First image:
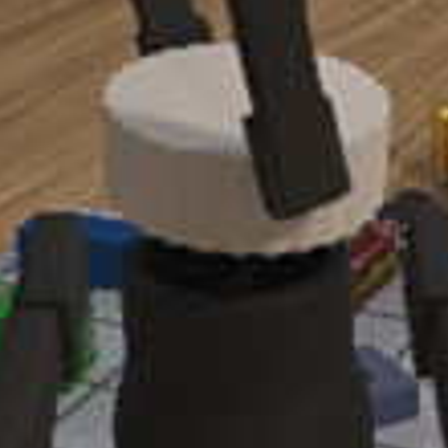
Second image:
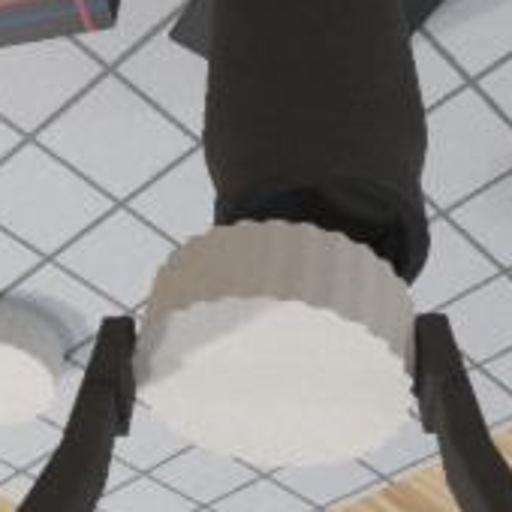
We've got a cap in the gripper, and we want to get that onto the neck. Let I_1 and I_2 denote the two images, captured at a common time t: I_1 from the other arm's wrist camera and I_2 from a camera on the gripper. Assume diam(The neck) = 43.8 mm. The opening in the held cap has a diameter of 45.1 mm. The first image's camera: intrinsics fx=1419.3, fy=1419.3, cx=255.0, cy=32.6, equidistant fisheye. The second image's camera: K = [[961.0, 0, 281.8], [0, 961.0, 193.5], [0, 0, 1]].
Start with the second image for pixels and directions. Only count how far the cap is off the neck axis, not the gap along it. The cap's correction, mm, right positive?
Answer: 7.9 mm

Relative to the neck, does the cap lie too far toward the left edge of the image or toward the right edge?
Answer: It lies too far toward the left edge.

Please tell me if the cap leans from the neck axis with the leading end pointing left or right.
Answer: Right

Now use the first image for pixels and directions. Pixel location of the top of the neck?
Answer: [234, 253]

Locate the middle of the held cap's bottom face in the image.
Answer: [243, 184]

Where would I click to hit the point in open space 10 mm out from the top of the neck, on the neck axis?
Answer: [232, 203]

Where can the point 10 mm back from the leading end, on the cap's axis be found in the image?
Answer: [245, 133]

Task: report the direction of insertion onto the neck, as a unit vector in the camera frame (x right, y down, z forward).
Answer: [0.04, 0.97, 0.26]

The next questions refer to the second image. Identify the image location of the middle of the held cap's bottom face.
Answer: [282, 313]

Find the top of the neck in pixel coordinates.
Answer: [321, 252]

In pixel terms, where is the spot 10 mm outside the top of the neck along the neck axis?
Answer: [323, 289]

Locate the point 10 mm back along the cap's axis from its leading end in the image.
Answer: [275, 357]

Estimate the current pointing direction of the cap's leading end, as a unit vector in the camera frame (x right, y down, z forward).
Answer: [0.12, -0.68, 0.72]

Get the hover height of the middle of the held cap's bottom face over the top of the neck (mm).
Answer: 16.6

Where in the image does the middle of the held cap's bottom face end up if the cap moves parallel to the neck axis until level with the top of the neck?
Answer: [281, 250]

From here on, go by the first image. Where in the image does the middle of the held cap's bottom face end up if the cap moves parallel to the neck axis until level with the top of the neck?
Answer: [247, 270]

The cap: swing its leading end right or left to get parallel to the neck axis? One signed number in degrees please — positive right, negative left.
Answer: 4

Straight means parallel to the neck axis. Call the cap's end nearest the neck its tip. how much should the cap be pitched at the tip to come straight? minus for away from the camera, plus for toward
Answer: +6°

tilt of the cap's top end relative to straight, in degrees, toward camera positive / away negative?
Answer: +6°
